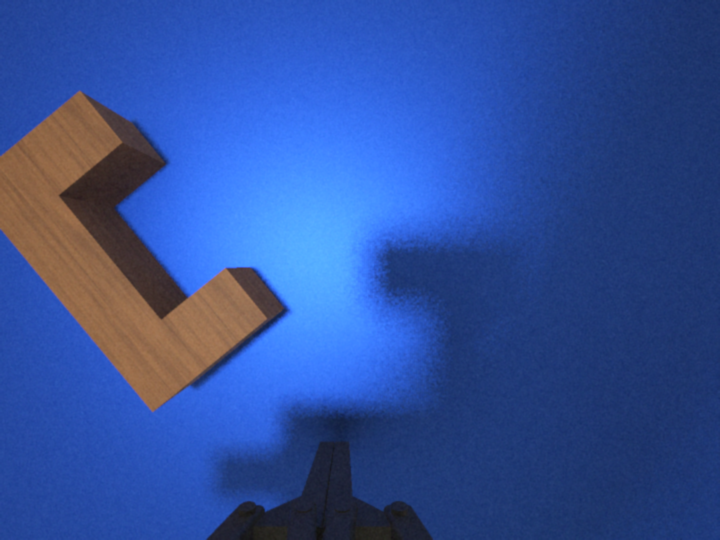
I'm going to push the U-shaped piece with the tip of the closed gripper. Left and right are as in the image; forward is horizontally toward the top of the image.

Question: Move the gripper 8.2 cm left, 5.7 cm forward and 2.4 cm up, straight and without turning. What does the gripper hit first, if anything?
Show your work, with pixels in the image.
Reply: Path of the gripper's tip: [334, 459] to [71, 319]
Height above the table: 1.2 cm to 3.6 cm
After 5.2 cm, a finger hits the U-shaped piece at [188, 380].
Answer: The U-shaped piece
